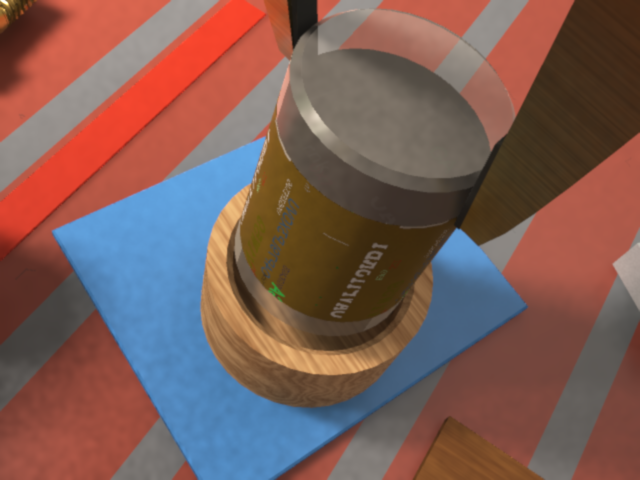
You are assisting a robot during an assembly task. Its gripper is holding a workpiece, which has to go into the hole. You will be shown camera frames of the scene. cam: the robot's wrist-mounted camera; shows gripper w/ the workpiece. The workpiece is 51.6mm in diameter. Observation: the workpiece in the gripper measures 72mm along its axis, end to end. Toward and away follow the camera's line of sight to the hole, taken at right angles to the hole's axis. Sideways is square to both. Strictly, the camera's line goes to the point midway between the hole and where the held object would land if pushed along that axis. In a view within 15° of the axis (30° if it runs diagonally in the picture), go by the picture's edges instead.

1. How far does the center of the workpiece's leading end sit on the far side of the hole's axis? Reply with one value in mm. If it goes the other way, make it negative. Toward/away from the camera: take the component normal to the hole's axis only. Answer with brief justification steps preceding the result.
Lower end at [321, 257], hole at [322, 263]
Gap along the axis ≈ 2.4 mm
Pushed straight in, it lands at [319, 261]
Its miss has a component of 0.8 px farther from the camera
Scale that way ≈ 2.97 px/mm
Offset = 0.8 / 2.97 = 0.3 mm
So: +0.3
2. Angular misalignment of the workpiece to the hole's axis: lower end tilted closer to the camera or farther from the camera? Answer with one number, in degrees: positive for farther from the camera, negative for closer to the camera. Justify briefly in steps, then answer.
Lower end at [321, 257]
50 mm back along its center line: [376, 151]
If it were straight, that would be at [363, 161]
The difference has a component of 14.3 px farther from the camera
At about 3.37 px/mm, that's 14.3 / 3.37 = 4.2 mm
Its tail end leans asin(4.2 / 50) = 5° that way, so its lower end points closer to the camera
So: -5
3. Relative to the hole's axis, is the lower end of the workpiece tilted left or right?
left
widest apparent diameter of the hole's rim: 178 px
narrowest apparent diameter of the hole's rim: 155 px
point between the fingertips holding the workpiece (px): [383, 139]
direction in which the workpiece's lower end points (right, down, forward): [-0.26, 0.52, 0.81]
